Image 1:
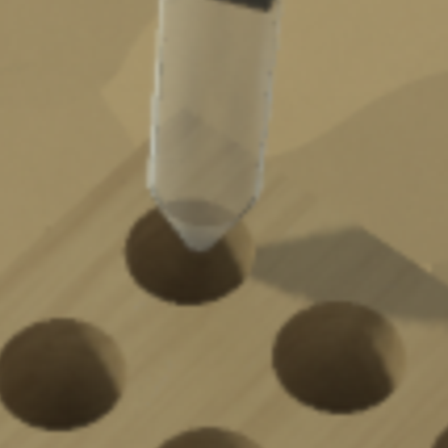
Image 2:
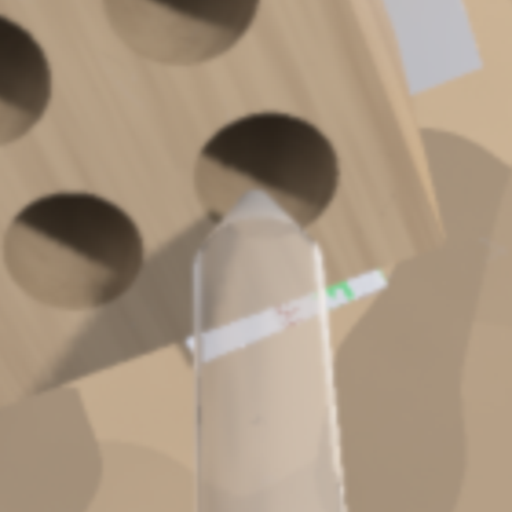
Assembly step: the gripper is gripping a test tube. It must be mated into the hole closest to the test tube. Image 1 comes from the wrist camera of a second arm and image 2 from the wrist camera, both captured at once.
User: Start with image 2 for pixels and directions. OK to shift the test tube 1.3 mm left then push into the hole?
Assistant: Not yet. That move goes the wrong way. Swing the test tube's rear end 3° to the near side, pivoting on its leading end. Shift the test tube 1.3 mm right. Then push it straight in.
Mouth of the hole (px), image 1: (189,251)
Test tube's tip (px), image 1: (199,239)
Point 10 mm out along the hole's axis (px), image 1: (188,194)
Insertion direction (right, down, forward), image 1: [0.05, 0.58, 0.81]
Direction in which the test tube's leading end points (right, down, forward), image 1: [0.00, 0.59, 0.81]
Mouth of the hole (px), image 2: (266,177)
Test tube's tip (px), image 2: (254,202)
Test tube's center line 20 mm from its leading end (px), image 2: (261,344)
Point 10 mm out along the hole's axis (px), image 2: (272,237)
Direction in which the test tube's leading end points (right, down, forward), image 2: [0.02, -0.72, 0.70]
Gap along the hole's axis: 3.4 mm
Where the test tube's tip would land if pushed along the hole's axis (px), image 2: (252,182)
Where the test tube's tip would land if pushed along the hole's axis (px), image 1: (199,258)
